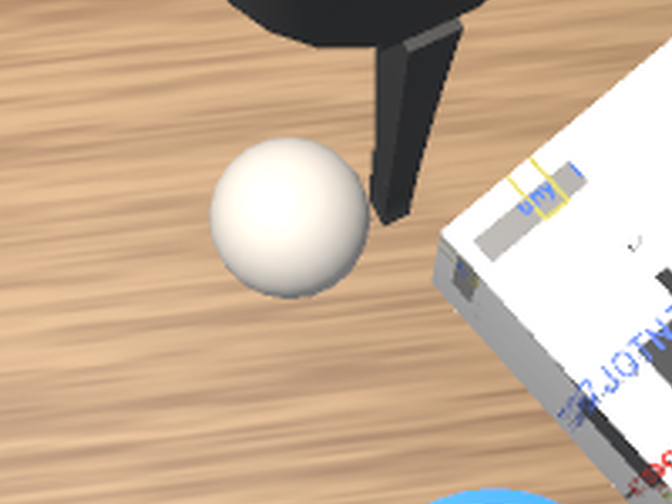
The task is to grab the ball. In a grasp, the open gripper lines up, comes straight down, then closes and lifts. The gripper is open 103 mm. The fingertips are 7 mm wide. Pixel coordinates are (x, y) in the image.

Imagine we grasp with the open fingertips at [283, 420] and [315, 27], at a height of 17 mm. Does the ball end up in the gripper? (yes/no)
yes
